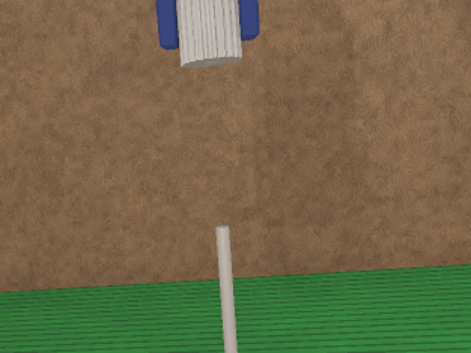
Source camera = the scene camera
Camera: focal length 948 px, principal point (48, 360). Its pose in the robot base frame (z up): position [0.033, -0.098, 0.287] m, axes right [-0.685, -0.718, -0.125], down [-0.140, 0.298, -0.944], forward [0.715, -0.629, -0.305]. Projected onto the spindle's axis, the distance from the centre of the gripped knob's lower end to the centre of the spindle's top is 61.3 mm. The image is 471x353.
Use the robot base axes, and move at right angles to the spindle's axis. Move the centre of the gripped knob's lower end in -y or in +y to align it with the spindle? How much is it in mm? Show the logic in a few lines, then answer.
Move right ≈ -0.3 mm, along [-0.80, -0.60, 0.00]
Move away from the camera ≈ -3.2 mm, along [0.60, -0.80, 0.00]
y: -0.3 × -0.6 + -3.2 × -0.8 = 2.7 mm
=> 2.7 mm +y

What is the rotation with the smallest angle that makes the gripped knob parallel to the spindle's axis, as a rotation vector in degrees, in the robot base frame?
[-7, -6, 0]

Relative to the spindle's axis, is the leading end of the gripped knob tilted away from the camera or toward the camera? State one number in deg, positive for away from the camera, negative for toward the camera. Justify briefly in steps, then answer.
If it were straight, the gripped knob would be seen about 88° from end-on
It's seen about 98° from end-on
Its rear end leans 98 - 88 = 10° away from the camera, so its leading end points toward the camera
=> -10

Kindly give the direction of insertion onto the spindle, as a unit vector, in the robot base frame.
[0.00, 0.00, -1.00]

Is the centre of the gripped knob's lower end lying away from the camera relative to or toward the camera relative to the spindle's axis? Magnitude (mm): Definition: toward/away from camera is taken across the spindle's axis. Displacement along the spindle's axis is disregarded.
Hard to tell from this view: somewhere between 1.0 mm away and 15.0 mm away. I'd look again from closer, or from another side.

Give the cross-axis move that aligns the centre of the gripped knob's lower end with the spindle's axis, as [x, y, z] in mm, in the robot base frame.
[-1.7, 2.7, 0.0]
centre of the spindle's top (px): (222, 227)
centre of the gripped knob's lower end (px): (211, 62)
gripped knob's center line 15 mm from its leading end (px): (208, 20)
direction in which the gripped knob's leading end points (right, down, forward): [0.10, 0.98, 0.15]
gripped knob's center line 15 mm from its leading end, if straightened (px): (208, 19)
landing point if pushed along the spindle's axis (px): (222, 225)
